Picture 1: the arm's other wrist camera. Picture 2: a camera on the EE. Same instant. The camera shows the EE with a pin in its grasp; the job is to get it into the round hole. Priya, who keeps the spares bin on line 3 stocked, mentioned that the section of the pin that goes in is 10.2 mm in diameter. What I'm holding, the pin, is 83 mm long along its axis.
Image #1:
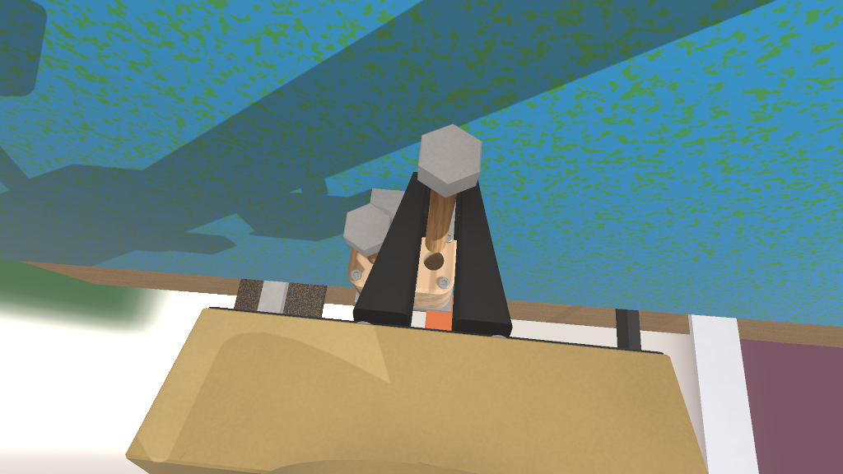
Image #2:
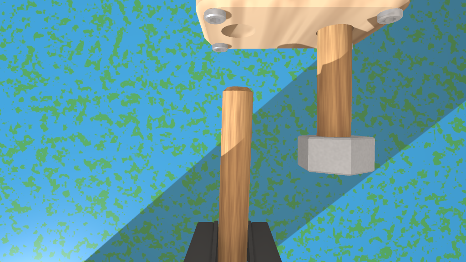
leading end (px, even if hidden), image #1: (435, 244)
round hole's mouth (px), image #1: (433, 260)
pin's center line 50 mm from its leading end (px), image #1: (442, 198)
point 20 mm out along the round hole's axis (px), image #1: (434, 248)
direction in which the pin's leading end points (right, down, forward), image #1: [-0.03, 0.37, 0.93]
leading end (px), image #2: (238, 87)
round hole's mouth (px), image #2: (238, 31)
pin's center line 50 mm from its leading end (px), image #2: (233, 233)
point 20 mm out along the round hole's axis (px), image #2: (238, 94)
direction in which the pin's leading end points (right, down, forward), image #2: [0.03, -1.00, -0.07]
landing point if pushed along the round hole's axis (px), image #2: (238, 35)
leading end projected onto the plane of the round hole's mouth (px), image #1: (434, 254)
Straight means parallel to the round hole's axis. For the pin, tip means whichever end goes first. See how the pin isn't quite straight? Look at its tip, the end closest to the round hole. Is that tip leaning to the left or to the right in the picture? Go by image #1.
Left
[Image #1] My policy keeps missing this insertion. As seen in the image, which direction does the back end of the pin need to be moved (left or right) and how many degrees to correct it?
Left, 2.1 degrees
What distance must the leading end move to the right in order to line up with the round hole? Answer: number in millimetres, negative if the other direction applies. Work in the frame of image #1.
0
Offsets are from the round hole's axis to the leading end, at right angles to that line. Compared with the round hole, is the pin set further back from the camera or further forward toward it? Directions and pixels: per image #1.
Further back
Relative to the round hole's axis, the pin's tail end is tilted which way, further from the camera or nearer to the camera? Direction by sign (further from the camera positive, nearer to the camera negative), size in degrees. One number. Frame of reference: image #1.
2.2
